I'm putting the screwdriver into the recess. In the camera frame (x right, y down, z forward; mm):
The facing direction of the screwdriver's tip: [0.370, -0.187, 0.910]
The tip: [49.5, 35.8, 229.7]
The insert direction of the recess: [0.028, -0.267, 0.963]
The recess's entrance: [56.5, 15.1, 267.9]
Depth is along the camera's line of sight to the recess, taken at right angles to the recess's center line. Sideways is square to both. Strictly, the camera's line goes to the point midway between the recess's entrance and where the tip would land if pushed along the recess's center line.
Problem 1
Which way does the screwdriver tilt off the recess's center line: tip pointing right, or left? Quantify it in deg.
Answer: right, 16 degrees
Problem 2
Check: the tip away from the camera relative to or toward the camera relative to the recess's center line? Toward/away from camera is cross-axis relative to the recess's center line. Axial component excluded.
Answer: away
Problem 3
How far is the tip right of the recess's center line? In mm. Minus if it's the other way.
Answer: -10
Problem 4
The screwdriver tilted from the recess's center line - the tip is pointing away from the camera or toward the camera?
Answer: away
